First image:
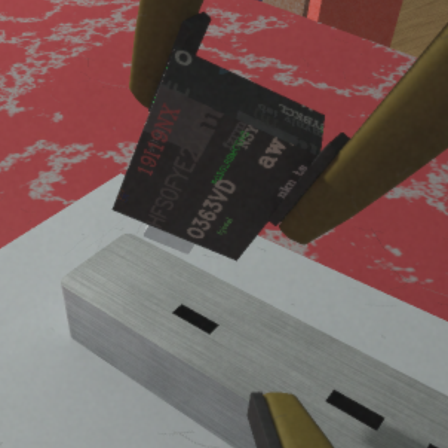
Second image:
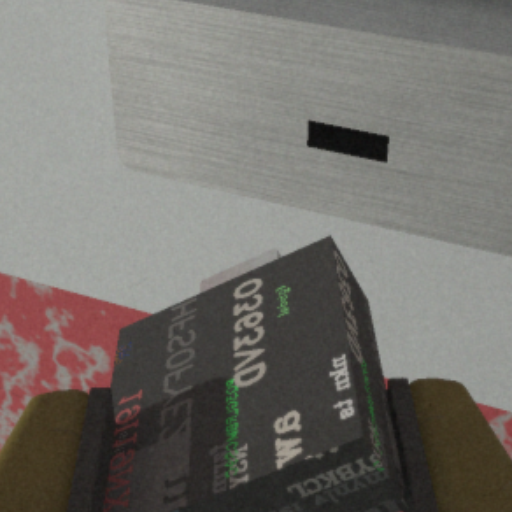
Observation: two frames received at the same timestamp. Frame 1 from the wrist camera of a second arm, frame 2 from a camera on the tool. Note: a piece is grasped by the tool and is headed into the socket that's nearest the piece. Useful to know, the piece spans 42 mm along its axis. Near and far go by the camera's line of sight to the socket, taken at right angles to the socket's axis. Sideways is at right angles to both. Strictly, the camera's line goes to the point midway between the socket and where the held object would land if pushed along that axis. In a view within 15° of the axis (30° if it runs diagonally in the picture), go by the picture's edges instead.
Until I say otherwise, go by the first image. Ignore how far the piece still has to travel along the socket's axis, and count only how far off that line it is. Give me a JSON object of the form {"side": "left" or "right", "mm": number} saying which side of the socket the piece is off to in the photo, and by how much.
{"side": "left", "mm": 8}
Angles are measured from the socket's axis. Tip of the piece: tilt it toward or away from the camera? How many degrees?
Toward, 15.0°
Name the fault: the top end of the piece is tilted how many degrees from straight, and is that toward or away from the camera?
15.0 degrees toward the camera
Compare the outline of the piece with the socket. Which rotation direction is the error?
Counterclockwise
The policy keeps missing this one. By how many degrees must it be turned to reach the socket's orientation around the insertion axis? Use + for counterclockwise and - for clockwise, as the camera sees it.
-28.2°
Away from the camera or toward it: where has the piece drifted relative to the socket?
Toward it
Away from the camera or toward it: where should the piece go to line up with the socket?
Away from it
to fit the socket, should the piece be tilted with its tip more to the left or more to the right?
right
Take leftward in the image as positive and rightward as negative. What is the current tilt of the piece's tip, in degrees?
19.4°
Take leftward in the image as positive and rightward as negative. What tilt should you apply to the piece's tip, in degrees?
-19.4°
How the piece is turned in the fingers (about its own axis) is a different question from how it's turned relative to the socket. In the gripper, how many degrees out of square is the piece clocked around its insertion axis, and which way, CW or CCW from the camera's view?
27.2° CCW
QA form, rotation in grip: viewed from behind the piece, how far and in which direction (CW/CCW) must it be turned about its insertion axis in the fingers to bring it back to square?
27.2° CW
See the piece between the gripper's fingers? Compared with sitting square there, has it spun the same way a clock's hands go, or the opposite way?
It has spun the opposite way to a clock's hands, by 27.2°.
